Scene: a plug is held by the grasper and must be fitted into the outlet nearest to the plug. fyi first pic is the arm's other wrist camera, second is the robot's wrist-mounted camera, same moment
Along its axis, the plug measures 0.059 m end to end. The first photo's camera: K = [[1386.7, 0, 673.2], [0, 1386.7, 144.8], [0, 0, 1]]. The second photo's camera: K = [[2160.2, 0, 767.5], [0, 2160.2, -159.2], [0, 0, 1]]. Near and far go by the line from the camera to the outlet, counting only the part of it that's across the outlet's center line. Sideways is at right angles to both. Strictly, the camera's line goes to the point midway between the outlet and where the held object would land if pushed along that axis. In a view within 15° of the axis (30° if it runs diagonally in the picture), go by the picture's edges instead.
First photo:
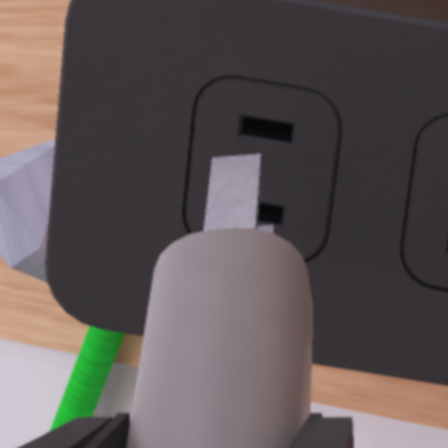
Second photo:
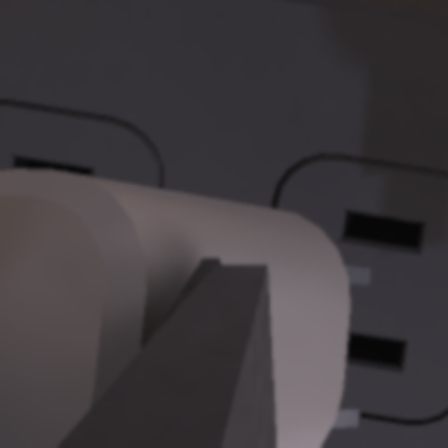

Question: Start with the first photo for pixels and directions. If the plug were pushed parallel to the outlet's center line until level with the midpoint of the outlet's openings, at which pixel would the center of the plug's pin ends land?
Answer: [270, 173]
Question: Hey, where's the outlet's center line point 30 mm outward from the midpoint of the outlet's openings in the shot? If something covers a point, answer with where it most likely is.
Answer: [192, 226]
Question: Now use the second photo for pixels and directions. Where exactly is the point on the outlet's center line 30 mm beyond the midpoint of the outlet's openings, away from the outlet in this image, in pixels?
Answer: [309, 437]
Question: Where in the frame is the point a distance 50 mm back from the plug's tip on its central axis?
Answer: [67, 338]
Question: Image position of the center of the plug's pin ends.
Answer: [333, 345]
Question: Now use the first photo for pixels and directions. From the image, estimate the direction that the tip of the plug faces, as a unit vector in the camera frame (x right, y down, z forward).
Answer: [-0.19, -0.60, 0.78]
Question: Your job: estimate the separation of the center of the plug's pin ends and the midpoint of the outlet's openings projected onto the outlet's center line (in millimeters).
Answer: 12.7 mm
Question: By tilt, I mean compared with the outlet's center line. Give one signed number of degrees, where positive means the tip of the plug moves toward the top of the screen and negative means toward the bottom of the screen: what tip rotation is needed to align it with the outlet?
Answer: -25
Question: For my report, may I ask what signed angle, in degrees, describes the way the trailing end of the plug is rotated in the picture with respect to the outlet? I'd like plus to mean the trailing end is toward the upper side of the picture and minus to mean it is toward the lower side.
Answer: -25°
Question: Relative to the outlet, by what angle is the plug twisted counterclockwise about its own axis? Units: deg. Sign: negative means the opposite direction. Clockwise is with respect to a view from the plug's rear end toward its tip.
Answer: +10
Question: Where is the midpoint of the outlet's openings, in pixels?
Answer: [261, 171]
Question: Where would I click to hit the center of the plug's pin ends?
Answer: [244, 194]
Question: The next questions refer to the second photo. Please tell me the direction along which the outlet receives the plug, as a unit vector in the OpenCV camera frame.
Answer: [0.00, -0.21, 0.98]
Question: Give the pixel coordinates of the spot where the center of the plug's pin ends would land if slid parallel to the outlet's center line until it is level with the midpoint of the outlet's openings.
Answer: [359, 289]
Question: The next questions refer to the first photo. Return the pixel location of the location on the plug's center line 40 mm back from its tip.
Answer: [225, 412]
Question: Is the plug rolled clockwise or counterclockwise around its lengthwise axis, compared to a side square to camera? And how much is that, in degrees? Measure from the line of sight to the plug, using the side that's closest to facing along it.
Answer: counterclockwise, 12°
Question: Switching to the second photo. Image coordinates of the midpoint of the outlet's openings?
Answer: [372, 291]
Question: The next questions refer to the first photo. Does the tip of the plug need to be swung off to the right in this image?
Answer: Yes.
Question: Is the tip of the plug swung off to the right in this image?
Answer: No.
